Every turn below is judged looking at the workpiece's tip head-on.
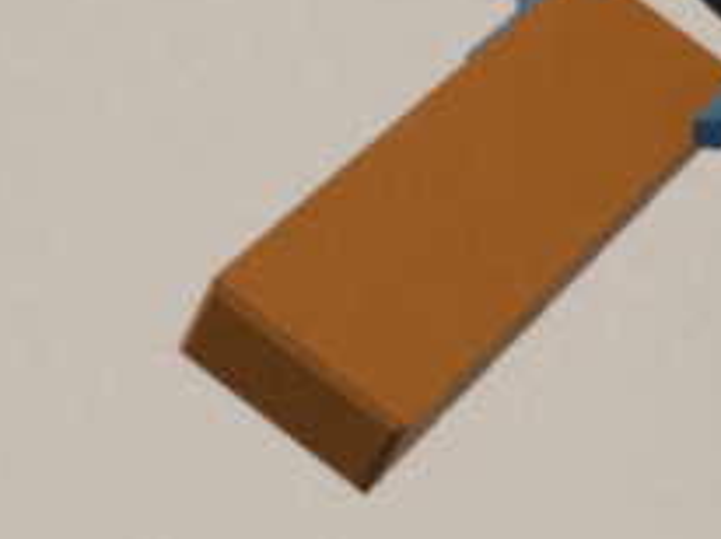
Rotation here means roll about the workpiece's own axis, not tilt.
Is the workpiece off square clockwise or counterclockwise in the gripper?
clockwise
